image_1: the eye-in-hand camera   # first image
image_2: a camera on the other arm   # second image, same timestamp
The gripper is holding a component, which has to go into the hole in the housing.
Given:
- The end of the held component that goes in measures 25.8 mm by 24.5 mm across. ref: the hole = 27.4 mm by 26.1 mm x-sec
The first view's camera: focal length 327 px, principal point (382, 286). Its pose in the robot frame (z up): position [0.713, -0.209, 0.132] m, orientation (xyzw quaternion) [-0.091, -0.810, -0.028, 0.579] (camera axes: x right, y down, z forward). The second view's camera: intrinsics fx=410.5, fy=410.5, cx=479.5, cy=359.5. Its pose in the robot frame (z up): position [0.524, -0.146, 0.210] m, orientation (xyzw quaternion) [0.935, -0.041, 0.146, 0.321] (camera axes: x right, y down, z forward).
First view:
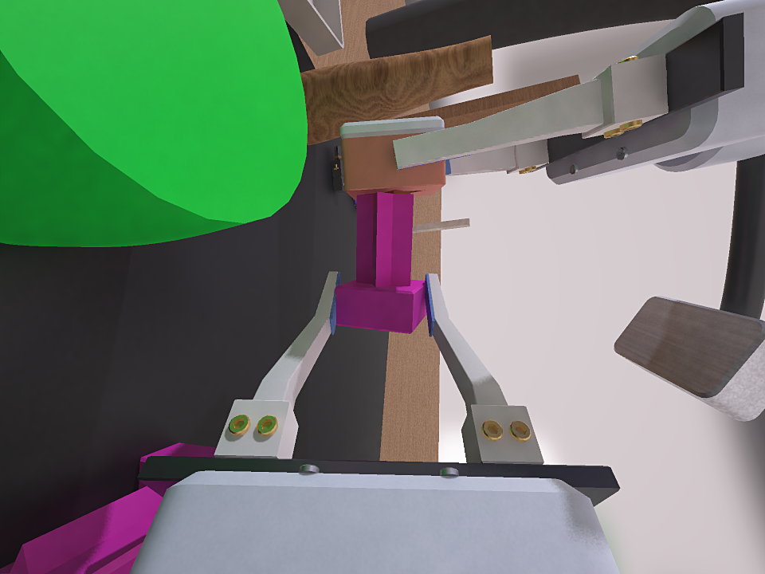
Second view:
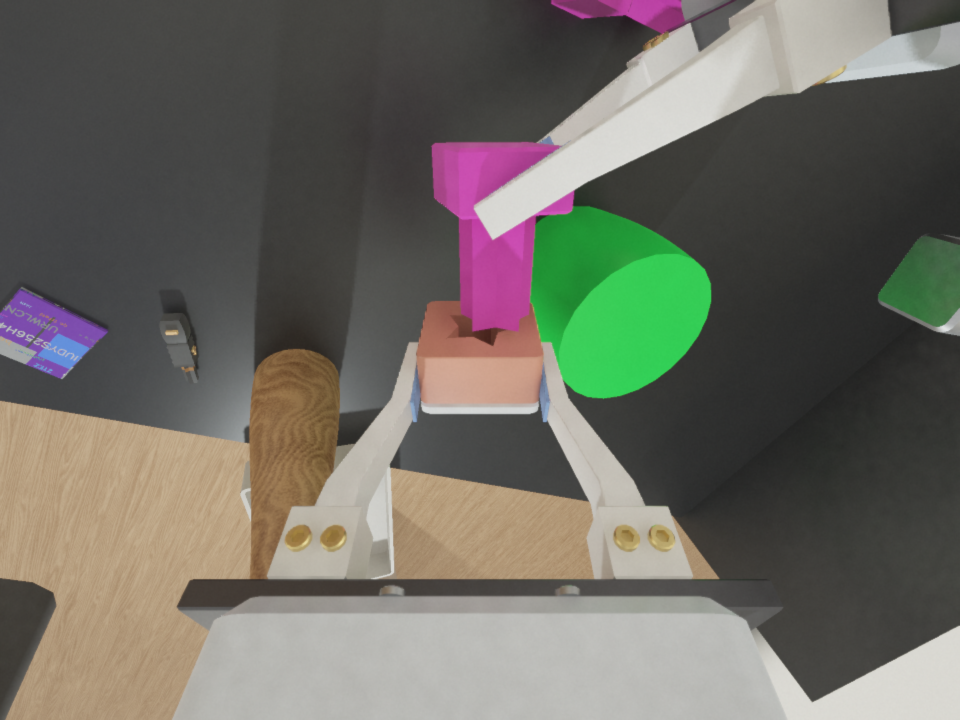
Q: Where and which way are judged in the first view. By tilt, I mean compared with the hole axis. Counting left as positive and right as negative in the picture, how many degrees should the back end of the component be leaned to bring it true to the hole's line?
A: -5°
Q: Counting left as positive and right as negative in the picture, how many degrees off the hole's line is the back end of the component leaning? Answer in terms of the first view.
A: 5°
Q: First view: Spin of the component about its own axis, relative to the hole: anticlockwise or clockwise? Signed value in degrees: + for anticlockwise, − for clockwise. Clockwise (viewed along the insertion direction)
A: 17
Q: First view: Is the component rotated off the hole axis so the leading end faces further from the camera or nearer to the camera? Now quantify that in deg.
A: 0 deg
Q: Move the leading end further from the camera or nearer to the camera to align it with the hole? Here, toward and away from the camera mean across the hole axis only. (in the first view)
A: Further
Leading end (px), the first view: (387, 195)
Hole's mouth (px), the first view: (394, 193)
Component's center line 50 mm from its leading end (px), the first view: (384, 305)
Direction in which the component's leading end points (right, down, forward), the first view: [0.02, -0.99, -0.17]
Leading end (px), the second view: (495, 318)
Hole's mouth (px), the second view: (480, 326)
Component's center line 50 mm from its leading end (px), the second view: (498, 170)
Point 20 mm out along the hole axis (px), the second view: (480, 274)
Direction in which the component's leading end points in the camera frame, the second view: [-0.01, 0.87, 0.50]
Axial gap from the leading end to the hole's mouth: 1.3 mm
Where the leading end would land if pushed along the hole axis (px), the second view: (494, 321)
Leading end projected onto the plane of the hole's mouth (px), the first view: (387, 192)
